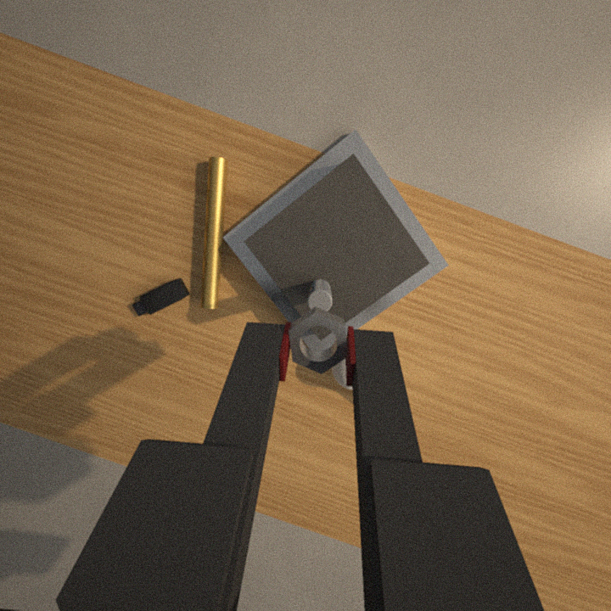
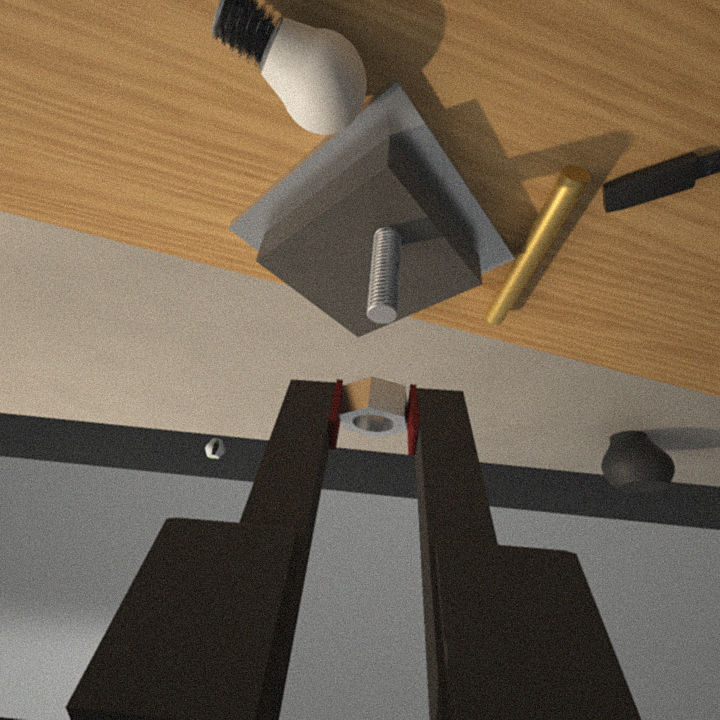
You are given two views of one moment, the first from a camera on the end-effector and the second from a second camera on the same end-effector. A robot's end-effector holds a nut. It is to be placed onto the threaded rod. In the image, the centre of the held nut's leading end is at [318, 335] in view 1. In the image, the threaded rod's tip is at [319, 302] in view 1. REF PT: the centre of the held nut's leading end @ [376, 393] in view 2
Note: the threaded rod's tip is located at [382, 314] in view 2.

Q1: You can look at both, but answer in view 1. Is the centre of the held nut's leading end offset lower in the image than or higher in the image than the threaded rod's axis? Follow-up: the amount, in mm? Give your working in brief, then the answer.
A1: Leading end at [318, 335], threaded rod at [319, 302]
Gap along the axis ≈ 30.1 mm
Pushed straight on, it lands at [319, 314]
Its miss has a component of 12.0 px toward the bottom of the picture
Scale that way ≈ 2.47 px/mm
Offset = 12.0 / 2.47 = 4.9 mm
So: Lower, 4.9 mm
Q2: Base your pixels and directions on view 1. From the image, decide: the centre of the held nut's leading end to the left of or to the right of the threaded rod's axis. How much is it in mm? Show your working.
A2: Leading end at [318, 335], threaded rod at [319, 302]
Gap along the axis ≈ 30.1 mm
Pushed straight on, it lands at [319, 314]
Its miss has a component of 0.4 px to the left
Scale that way ≈ 2.52 px/mm
Offset = 0.4 / 2.52 = 0.2 mm
So: Left, 0.2 mm
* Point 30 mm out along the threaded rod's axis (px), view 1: [319, 320]
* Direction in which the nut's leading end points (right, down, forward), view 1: [0.04, -0.20, 0.98]
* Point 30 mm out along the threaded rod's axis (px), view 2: [375, 401]
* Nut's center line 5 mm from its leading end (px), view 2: [374, 410]
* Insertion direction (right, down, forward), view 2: [0.09, -0.84, 0.53]
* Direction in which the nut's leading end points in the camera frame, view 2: [0.10, -0.84, 0.53]
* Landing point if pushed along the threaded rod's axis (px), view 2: [382, 304]
